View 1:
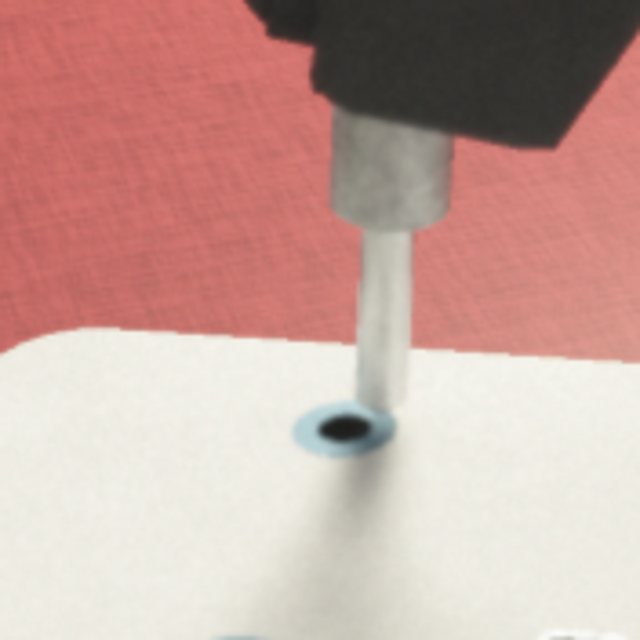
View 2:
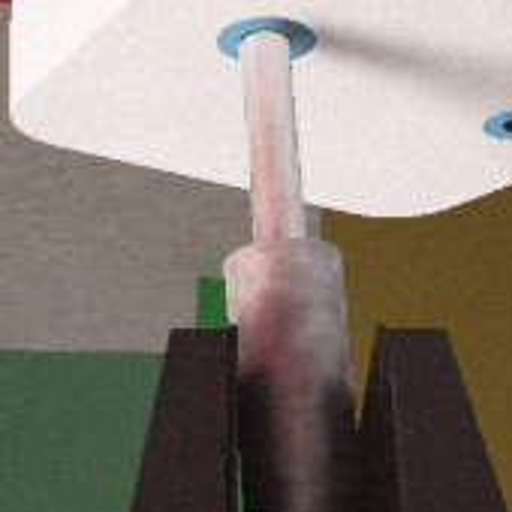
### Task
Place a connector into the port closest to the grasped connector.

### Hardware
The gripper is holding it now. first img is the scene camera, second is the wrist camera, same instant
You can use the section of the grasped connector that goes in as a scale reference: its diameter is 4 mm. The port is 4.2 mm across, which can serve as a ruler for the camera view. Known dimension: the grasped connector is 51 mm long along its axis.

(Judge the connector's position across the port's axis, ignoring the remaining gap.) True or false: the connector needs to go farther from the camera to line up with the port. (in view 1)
False
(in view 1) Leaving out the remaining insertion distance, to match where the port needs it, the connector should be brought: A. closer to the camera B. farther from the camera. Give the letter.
A
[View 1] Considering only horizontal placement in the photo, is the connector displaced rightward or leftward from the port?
It's displaced rightward.
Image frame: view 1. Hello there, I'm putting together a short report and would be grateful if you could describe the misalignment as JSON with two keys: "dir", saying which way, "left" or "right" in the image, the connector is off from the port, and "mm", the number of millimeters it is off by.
{"dir": "right", "mm": 2.8}
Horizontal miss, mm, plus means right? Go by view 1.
2.8 mm
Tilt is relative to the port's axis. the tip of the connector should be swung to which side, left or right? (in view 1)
right
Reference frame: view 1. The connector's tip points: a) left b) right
a
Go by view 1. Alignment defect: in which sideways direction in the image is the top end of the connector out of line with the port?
Right
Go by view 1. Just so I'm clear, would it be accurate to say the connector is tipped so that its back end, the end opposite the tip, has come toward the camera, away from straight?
Yes
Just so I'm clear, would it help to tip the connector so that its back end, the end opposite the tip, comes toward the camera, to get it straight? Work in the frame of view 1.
No
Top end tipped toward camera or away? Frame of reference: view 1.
toward
